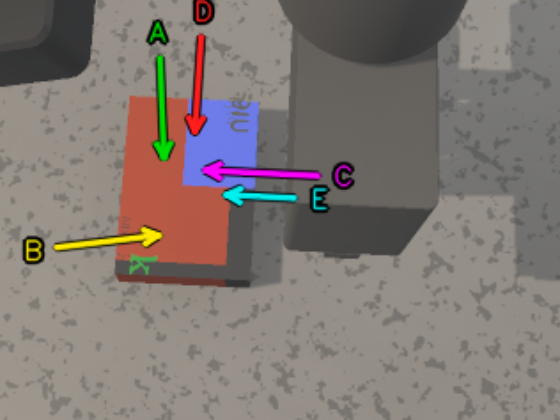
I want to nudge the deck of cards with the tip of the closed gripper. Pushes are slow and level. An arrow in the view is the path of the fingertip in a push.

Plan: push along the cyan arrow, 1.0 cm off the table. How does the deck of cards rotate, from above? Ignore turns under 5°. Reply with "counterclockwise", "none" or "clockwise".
none
